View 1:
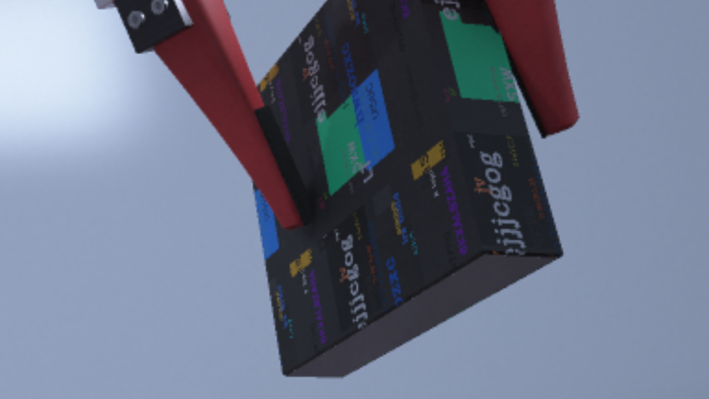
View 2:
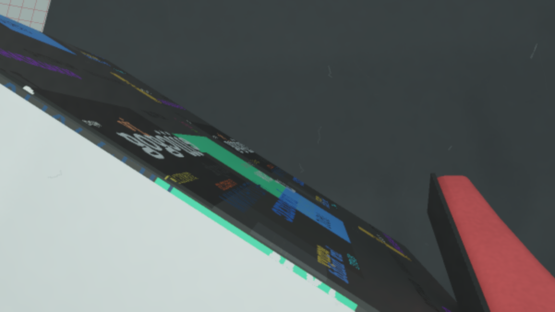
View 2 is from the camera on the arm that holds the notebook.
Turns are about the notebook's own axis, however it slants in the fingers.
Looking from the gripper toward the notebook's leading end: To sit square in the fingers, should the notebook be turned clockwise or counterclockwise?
Counterclockwise
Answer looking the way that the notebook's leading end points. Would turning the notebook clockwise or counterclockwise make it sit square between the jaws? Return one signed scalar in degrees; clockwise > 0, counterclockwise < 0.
-31
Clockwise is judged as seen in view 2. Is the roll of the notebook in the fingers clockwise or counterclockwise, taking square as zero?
Clockwise
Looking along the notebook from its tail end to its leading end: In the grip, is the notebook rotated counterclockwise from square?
No
